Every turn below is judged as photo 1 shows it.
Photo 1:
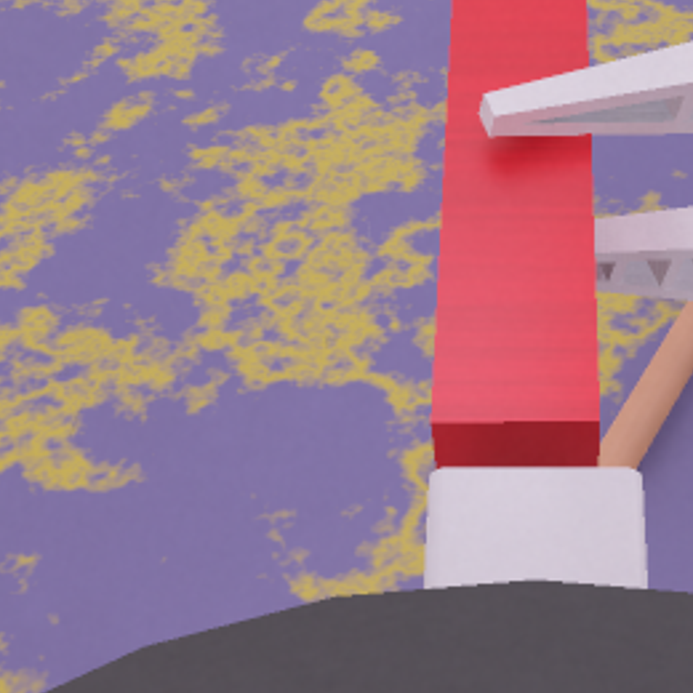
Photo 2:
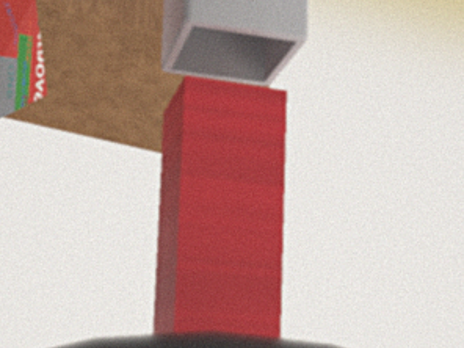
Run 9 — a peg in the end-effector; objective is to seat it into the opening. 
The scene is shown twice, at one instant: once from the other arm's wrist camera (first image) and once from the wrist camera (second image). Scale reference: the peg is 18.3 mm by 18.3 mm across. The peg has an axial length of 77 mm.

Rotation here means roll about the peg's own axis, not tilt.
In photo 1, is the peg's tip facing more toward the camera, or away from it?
toward
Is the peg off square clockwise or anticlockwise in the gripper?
anticlockwise
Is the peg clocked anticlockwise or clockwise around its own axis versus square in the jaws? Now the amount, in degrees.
15° anticlockwise
